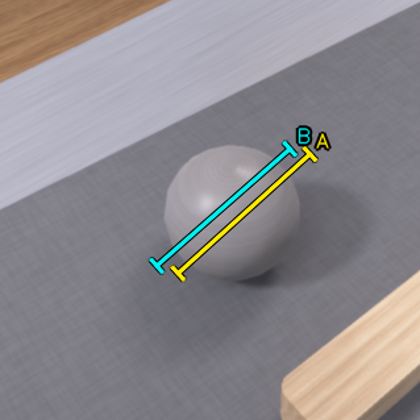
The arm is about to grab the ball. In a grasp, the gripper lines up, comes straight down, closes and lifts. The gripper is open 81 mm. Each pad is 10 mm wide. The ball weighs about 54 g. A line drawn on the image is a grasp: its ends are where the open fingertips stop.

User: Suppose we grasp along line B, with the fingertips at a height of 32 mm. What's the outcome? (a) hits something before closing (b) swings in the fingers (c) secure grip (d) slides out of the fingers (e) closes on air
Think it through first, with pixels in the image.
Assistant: Open fingertips: [156, 265] and [289, 149]
Way in: clear.
The fingers overlap it by 23 mm from their tips.
Width at the pads: 54 mm
Once gripped, the pads press on it about 10° from head-on.
Weight: about 54 g
Center of mass: [232, 212], 2 mm horizontally from the middle of where it's gripped
The pads can hold that.
Answer: c
